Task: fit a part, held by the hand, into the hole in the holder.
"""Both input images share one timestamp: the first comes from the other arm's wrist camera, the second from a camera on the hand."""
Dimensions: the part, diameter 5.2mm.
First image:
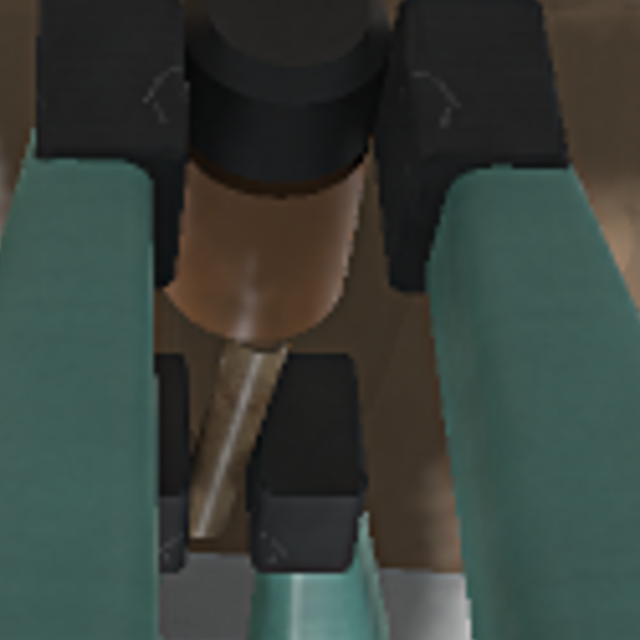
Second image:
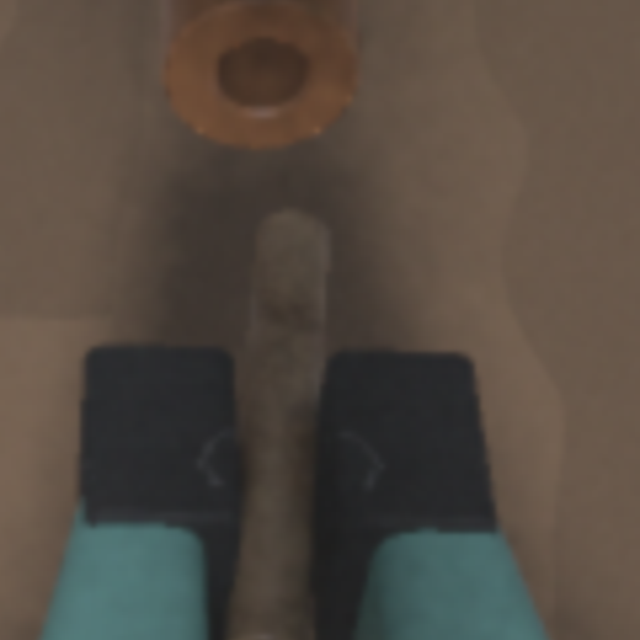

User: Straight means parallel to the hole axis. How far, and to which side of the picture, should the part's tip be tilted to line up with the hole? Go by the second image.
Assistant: 4.8° to the left
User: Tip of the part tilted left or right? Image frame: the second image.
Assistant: Right
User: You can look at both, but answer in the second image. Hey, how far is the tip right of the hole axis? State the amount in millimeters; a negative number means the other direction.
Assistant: +1.8
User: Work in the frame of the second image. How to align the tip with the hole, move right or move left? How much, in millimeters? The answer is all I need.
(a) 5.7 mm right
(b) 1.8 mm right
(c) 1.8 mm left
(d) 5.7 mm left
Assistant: c
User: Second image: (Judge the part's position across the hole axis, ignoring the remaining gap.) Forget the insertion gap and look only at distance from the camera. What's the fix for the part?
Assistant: Move it toward the camera.
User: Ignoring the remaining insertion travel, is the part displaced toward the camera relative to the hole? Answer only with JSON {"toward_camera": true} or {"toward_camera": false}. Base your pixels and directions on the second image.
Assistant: {"toward_camera": false}
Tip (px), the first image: (262, 326)
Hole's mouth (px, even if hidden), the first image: (251, 268)
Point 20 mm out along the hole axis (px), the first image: (231, 405)
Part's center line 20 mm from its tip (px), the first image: (226, 438)
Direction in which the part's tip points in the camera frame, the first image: [0.10, -0.60, -0.80]
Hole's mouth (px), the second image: (262, 78)
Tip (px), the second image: (292, 232)
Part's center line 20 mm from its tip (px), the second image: (278, 454)
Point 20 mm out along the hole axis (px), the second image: (269, 272)
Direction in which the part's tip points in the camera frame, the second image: [0.10, -0.83, 0.54]
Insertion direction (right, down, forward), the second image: [0.02, -0.80, 0.59]
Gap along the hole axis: 12.6 mm
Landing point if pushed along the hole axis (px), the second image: (287, 113)
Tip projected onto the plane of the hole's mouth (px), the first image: (276, 235)
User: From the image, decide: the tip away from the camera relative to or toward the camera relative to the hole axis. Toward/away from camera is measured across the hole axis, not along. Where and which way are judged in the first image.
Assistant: Away
